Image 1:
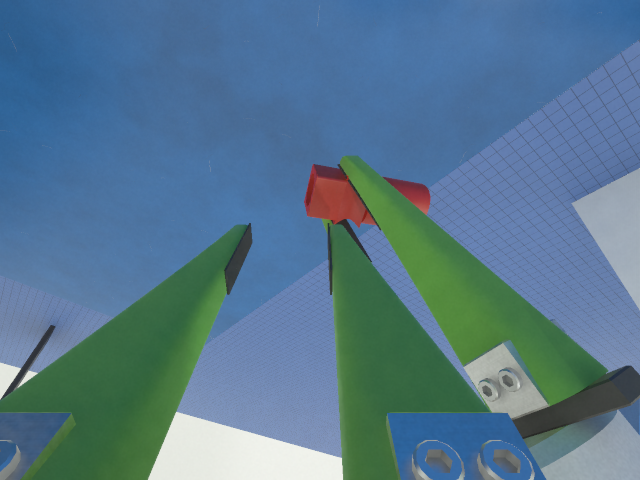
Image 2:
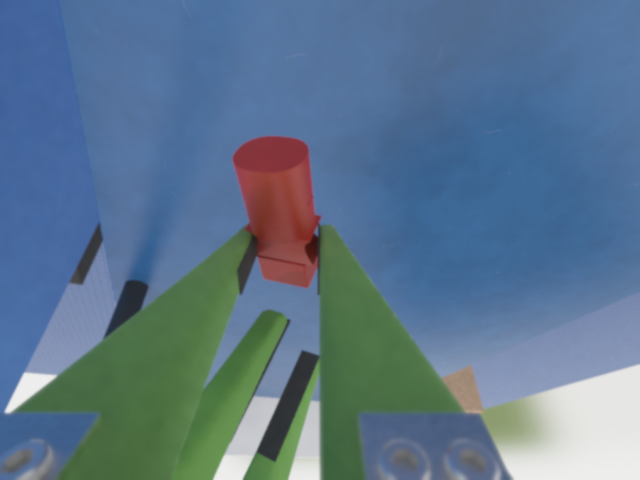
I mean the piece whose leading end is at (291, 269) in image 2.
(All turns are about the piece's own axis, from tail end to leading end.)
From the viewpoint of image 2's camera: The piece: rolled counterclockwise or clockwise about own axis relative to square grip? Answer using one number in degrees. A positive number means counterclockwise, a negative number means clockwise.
-17

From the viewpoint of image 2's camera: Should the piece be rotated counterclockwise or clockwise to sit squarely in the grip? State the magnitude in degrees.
Counterclockwise, 17°

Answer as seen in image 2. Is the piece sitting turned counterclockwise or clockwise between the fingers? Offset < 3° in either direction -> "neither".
Clockwise
